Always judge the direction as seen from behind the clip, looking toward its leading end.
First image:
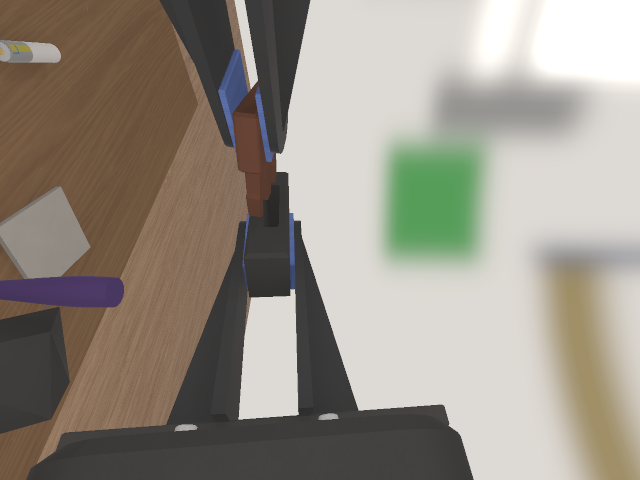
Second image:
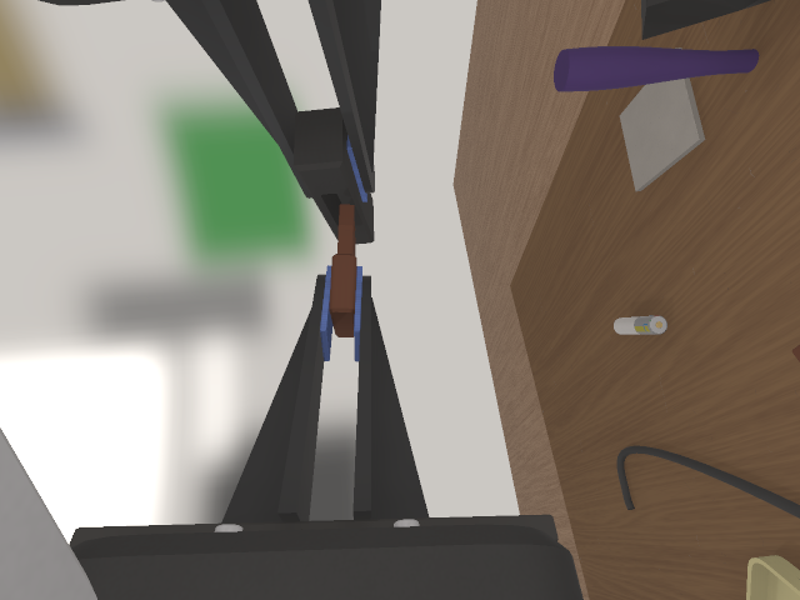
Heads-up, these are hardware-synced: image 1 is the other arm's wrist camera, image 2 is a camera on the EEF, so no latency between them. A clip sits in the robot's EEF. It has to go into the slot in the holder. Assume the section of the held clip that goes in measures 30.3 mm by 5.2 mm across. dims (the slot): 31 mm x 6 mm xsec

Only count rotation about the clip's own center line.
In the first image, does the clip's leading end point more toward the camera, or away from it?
away
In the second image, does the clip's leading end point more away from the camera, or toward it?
away
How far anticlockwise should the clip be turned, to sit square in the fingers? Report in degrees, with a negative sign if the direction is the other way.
0
